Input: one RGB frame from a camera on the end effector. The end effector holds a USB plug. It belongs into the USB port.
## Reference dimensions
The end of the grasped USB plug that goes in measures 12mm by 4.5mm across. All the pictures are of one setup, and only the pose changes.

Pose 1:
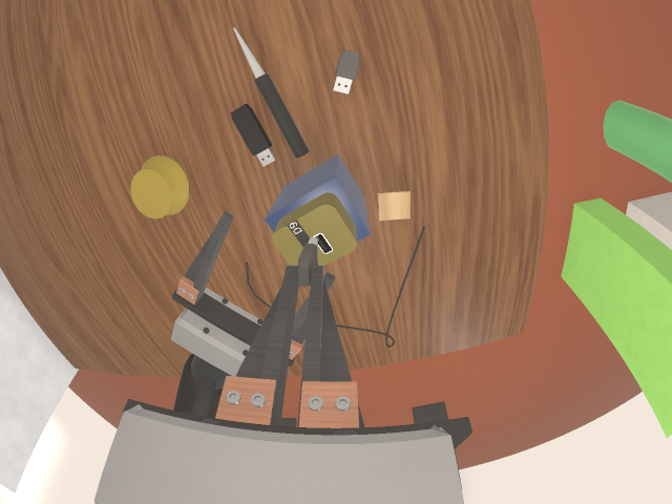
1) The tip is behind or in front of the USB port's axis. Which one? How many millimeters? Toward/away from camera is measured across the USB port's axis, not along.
behind, 1.1 mm

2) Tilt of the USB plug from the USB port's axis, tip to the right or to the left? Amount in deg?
right, 4°

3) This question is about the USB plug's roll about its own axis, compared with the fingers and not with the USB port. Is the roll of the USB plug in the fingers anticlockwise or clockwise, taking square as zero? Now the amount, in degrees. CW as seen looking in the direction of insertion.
0°

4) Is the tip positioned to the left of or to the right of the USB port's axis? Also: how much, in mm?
left, 4.7 mm
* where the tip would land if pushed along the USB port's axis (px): (314, 244)
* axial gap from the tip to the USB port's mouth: 3.3 mm

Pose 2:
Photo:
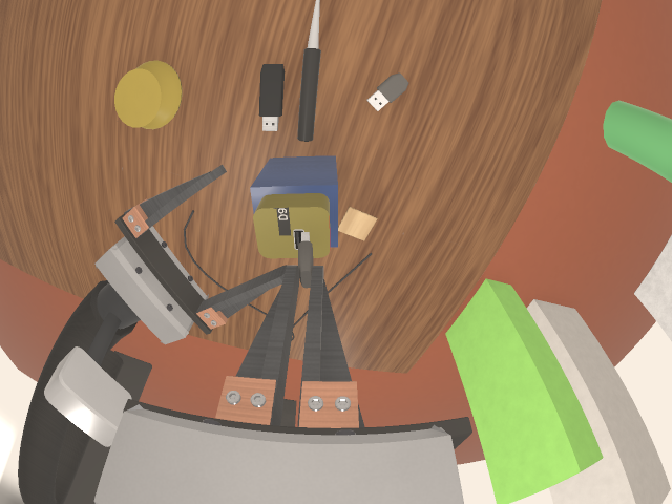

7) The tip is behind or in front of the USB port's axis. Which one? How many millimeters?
in front, 2.2 mm

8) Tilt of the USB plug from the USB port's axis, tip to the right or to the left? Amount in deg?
left, 4°

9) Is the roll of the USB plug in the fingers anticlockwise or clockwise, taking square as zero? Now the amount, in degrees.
0°

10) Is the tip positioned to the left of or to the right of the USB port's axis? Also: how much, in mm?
right, 3.8 mm
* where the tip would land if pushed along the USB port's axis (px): (306, 237)
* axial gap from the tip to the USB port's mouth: 3.7 mm

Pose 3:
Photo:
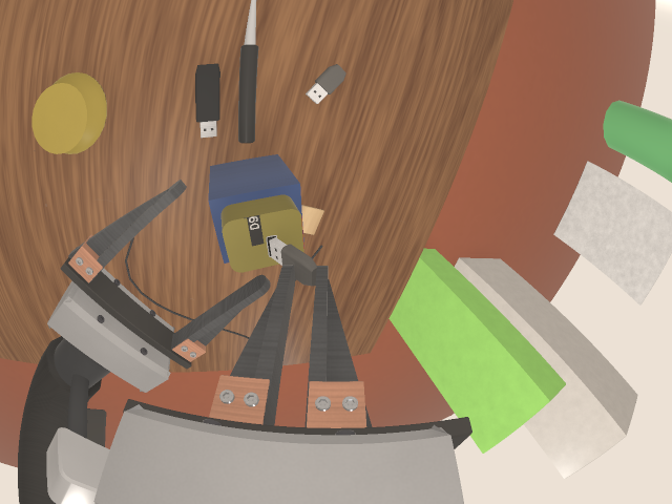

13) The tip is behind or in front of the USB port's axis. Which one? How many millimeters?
in front, 0.3 mm

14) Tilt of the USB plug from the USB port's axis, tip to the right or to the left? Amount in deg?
left, 24°

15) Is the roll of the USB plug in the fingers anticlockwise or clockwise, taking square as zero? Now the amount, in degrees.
clockwise, 2°
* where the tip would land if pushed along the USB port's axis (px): (272, 245)
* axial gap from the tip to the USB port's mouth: 1.9 mm
